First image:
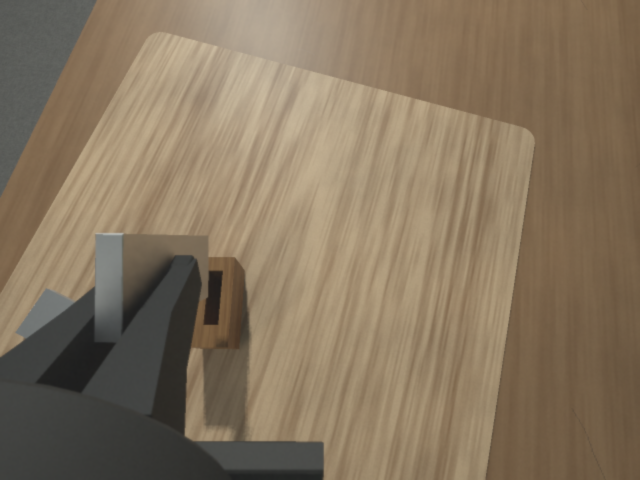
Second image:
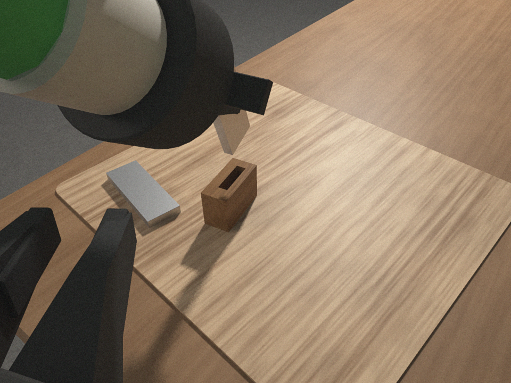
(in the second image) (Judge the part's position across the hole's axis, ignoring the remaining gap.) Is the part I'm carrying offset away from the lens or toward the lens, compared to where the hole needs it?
It's offset away from the lens.
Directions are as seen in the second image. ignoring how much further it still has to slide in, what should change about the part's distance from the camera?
make it closer
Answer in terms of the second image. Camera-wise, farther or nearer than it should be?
Farther
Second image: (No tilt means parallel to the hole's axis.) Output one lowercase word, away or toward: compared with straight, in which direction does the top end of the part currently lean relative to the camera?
toward
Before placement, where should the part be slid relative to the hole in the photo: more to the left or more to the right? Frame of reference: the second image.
It should be slid more to the left.
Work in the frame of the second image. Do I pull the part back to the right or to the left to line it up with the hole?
left
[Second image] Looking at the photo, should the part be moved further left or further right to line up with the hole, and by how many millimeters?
Further left, 5.1 mm
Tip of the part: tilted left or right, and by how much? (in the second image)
Right by 10°
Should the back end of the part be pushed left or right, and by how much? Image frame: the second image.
Right, 10°
